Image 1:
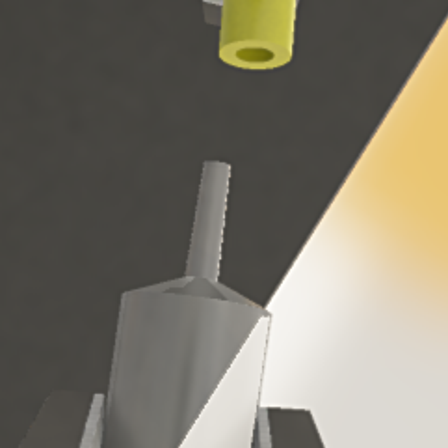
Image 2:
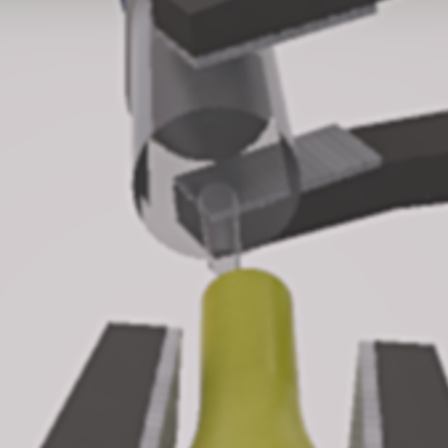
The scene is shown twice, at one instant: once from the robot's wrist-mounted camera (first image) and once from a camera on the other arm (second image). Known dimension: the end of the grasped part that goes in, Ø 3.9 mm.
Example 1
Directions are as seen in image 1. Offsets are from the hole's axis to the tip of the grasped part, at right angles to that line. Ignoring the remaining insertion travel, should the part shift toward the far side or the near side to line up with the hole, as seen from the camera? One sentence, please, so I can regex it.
It should shift toward the near side.
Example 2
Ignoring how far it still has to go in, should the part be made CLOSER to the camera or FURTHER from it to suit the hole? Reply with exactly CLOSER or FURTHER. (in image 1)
CLOSER
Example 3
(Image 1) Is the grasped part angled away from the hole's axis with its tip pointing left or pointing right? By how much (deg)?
Right, 3.7 degrees
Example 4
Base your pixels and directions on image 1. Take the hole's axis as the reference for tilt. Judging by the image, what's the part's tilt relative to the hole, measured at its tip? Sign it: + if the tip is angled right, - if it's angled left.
3.7°
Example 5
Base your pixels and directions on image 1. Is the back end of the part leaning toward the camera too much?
No
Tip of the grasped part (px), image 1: [217, 164]
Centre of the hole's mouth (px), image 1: [255, 55]
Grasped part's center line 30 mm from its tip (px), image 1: [181, 418]
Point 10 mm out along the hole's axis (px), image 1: [248, 140]
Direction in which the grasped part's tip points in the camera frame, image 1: [0.14, -0.99, -0.02]
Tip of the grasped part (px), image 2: [224, 263]
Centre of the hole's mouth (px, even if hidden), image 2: [246, 306]
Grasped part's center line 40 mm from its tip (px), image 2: [207, 97]
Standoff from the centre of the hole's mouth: 12.4 mm
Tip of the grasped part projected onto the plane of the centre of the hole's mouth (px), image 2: [225, 339]
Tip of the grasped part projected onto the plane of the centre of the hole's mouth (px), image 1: [225, 60]
